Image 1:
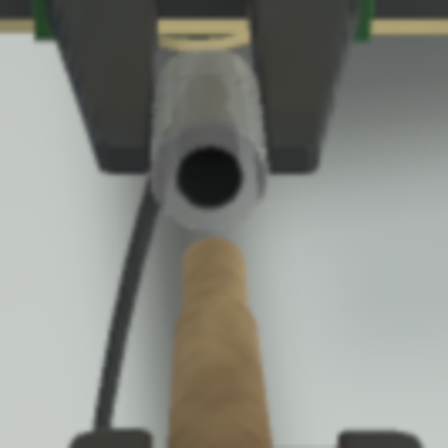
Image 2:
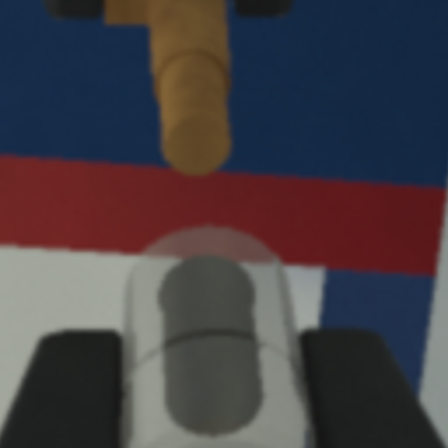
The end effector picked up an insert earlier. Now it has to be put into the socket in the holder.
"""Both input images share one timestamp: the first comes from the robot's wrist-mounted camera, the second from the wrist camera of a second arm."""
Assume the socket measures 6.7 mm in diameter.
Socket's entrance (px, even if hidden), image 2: (206, 297)
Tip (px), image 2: (196, 146)

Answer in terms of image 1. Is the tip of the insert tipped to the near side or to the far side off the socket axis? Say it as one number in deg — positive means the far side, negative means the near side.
0
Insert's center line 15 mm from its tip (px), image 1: (216, 346)
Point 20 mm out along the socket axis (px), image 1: (212, 265)
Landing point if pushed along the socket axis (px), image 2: (206, 282)
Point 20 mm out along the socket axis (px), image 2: (197, 171)
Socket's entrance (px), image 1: (209, 178)
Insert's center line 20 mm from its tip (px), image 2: (190, 53)
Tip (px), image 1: (213, 264)

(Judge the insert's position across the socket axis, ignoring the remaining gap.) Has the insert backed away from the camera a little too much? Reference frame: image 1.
No

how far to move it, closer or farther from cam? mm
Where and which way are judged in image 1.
farther, 1.3 mm
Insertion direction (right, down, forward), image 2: [0.00, 0.61, -0.79]
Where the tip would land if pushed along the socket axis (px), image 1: (209, 166)
